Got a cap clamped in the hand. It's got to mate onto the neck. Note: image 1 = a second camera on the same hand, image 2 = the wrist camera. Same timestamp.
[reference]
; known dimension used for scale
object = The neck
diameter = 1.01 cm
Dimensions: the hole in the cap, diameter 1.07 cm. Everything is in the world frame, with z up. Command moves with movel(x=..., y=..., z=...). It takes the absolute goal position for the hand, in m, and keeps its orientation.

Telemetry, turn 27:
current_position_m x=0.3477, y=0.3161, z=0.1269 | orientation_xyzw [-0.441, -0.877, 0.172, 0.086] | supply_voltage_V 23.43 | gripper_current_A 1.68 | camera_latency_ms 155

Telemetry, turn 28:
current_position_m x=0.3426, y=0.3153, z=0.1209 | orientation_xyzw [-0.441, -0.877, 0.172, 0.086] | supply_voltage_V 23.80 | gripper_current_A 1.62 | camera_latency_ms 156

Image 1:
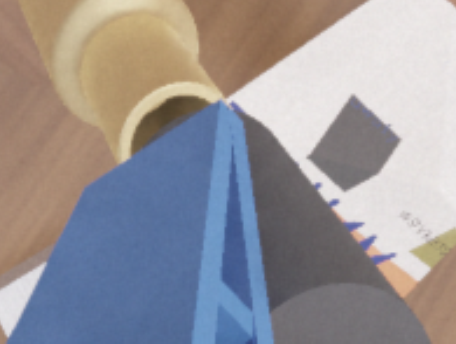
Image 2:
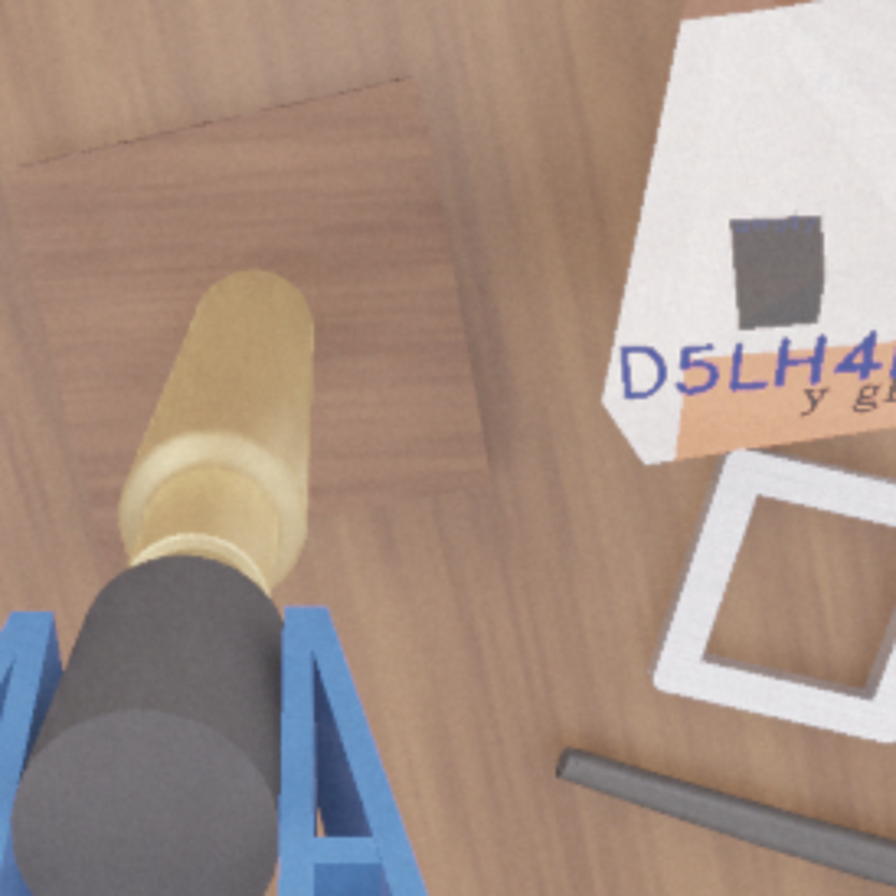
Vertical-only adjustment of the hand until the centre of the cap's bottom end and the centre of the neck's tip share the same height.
movel(x=0.3426, y=0.3153, z=0.1127)

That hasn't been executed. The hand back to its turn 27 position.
movel(x=0.3477, y=0.3161, z=0.1269)
